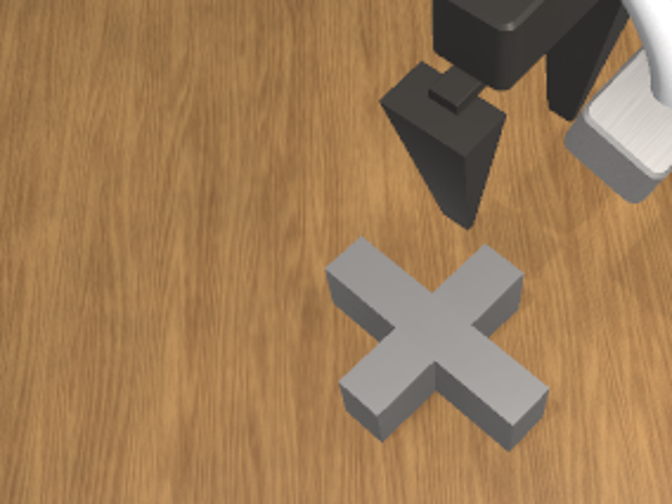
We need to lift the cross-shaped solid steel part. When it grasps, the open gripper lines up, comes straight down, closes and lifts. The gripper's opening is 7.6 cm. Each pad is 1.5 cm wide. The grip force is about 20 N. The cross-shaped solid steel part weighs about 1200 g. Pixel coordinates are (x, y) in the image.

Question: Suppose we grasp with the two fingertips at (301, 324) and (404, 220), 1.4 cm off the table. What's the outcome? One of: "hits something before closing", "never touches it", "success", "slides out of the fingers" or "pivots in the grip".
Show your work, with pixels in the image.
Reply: Way in: clear.
The fingers overlap it by 1.9 cm from their tips.
Width at the pads: 2.5 cm
Once gripped, the pads press on it head-on.
Weight: about 1200 g
Center of mass: (433, 342), 5.5 cm horizontally from the middle of where it's gripped
That's more twist than the pads can resist.
Answer: pivots in the grip
